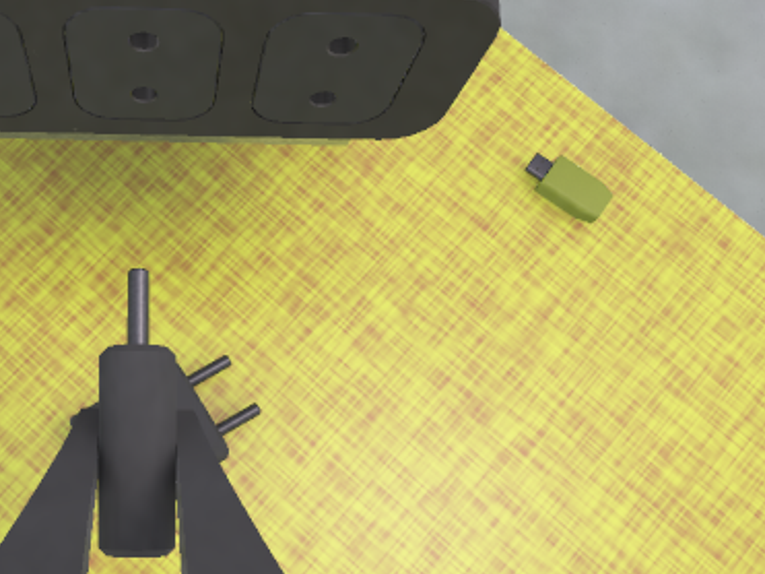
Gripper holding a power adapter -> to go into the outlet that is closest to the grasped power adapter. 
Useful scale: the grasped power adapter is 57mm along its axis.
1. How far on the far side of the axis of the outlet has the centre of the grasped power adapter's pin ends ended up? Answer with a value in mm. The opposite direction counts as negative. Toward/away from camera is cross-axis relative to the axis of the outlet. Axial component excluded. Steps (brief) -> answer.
Tip at (138, 280), outlet at (144, 70)
Gap along the axis ≈ 44.3 mm
Pushed straight in, it lands at (141, 89)
Its miss has a component of 19.6 px to the far side
Scale that way ≈ 2.66 px/mm
Offset = 19.6 / 2.66 = 7.4 mm
So: +7.4

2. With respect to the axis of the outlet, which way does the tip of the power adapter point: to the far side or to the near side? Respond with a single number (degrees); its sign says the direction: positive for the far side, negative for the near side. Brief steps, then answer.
If it were straight, the power adapter would be seen about 70° from end-on
It's seen about 77° from end-on
Its back end leans 77 - 70 = 7° to the far side, so its tip points to the near side
So: -7

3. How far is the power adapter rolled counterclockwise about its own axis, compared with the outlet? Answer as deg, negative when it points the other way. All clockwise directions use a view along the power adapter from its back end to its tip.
-1

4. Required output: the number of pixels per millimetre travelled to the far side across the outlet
2.8

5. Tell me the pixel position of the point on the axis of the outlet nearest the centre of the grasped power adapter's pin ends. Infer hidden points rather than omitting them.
(141, 268)

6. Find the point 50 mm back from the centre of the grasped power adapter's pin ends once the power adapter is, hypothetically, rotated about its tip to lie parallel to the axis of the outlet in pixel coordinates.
(134, 516)
